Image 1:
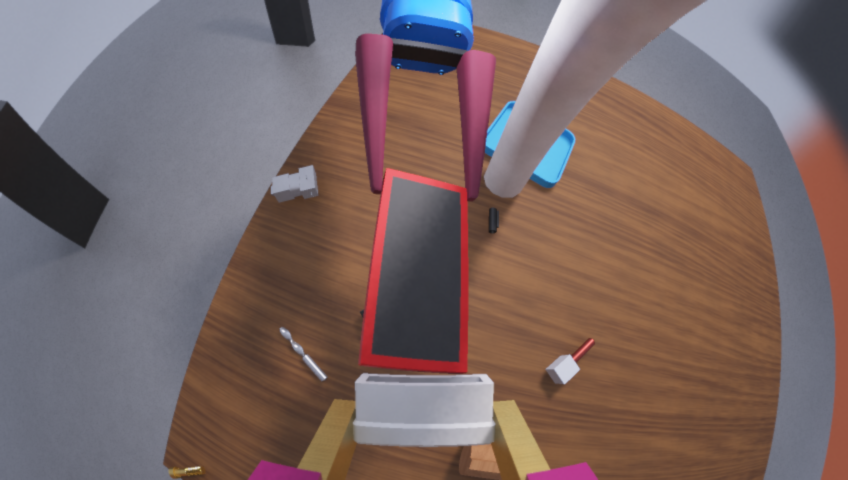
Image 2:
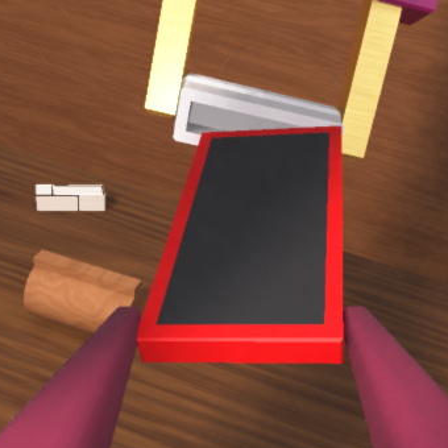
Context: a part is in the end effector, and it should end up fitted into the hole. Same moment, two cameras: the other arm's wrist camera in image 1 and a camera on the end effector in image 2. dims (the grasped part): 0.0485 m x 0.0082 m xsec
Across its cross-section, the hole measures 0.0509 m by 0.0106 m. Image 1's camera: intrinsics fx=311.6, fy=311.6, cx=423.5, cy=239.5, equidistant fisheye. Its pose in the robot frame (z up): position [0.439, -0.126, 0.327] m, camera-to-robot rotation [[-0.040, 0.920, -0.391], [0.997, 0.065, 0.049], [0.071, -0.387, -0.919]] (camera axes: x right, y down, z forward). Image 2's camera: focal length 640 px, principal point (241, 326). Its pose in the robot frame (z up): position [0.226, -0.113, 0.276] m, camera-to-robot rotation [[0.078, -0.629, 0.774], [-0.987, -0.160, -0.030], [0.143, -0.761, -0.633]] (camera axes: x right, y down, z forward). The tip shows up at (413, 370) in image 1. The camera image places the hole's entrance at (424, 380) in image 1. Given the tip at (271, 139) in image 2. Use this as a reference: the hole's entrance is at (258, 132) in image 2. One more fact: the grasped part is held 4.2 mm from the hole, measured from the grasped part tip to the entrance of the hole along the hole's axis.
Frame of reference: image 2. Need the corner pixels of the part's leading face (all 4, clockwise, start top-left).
(204, 133), (340, 126), (340, 145), (207, 151)
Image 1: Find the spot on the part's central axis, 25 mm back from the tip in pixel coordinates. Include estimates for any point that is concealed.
(417, 317)
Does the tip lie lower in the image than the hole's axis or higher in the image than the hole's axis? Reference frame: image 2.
Lower
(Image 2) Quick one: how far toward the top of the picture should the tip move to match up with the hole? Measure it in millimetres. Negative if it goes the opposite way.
1
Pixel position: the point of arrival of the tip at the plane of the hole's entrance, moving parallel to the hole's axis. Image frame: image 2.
(271, 136)
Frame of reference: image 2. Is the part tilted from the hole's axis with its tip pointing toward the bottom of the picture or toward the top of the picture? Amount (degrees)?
16 degrees up
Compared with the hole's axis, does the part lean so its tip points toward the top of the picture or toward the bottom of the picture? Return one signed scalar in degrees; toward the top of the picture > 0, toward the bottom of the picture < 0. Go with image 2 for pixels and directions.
16
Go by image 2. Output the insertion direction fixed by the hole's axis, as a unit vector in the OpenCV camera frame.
[0.00, -0.47, 0.88]
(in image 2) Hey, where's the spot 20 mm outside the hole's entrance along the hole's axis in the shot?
(259, 145)
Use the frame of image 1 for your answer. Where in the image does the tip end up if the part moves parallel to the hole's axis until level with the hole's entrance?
(413, 379)
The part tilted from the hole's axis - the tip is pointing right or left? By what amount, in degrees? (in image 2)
6 degrees right
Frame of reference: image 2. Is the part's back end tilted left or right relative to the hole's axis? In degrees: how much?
6 degrees left
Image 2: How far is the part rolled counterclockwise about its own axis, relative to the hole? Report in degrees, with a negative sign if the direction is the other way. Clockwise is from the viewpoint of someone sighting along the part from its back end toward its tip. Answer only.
18
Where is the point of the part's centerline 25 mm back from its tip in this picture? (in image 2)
(265, 176)
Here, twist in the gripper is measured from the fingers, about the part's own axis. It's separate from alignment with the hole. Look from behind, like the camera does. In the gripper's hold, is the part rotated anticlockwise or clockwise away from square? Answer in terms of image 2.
It's rotated anticlockwise by 6 degrees.
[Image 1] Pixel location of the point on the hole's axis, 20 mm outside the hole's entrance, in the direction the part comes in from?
(424, 336)
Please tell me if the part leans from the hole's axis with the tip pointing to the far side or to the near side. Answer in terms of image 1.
Near side
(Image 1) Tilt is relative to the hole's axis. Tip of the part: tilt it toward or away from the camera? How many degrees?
Away, 17°
